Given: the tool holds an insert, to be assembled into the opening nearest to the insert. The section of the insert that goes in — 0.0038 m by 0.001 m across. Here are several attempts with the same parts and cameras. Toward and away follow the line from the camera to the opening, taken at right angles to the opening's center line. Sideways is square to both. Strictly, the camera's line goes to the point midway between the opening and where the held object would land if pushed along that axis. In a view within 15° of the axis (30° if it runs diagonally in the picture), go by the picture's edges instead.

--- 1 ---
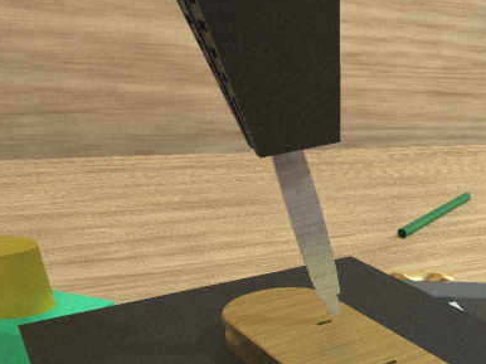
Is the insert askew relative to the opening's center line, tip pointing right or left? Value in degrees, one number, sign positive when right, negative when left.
9
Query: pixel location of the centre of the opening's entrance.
(324, 322)

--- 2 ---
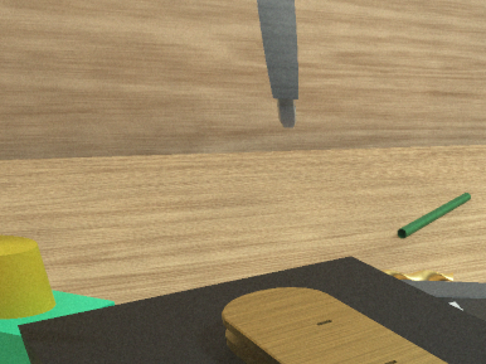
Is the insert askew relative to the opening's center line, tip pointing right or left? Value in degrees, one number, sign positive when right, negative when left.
-1
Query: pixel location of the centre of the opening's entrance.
(324, 322)

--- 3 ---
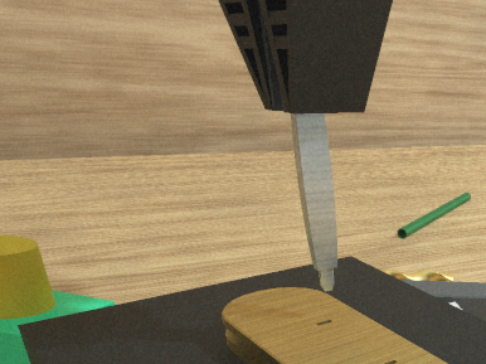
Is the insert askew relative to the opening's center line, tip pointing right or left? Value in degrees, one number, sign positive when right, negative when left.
1
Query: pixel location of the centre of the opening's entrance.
(324, 322)

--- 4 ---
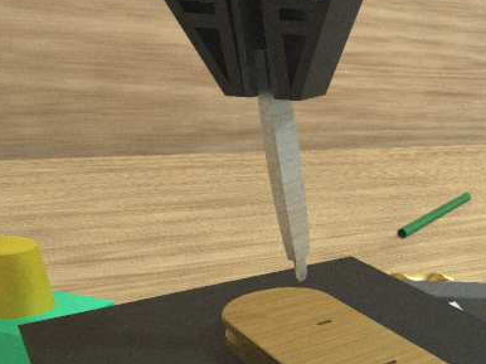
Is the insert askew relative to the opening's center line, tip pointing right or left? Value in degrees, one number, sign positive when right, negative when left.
2
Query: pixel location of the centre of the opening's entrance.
(324, 322)

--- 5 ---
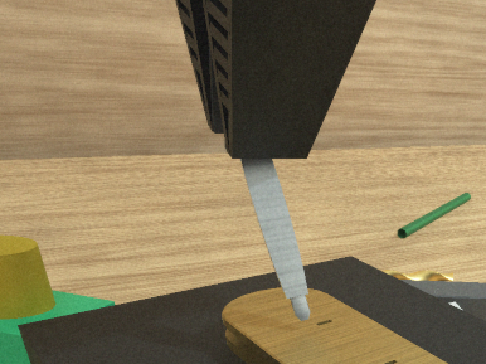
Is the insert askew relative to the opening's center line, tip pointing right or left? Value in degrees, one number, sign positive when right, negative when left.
10
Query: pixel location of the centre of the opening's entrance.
(324, 322)

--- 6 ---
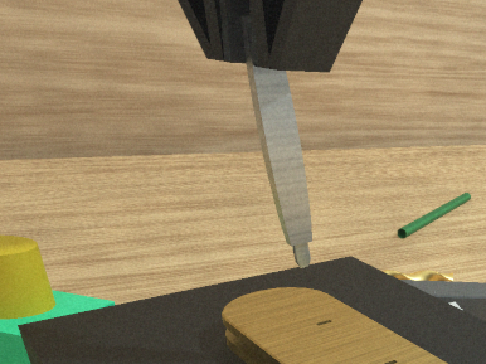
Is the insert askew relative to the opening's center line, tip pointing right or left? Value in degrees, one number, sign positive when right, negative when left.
4
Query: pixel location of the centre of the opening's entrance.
(324, 322)

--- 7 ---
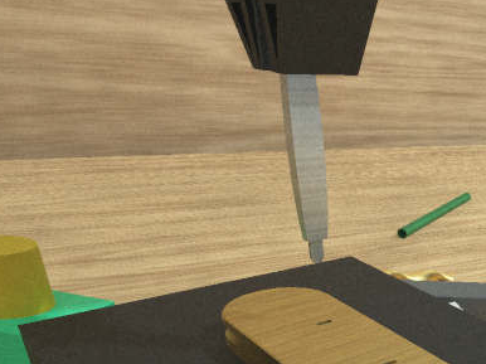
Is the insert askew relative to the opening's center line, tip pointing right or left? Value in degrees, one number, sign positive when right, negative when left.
0
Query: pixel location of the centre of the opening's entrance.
(324, 322)

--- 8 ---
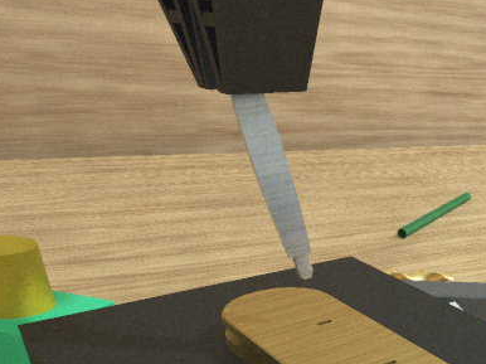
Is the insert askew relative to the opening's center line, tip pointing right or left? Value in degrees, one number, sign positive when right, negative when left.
11
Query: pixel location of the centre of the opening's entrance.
(324, 322)
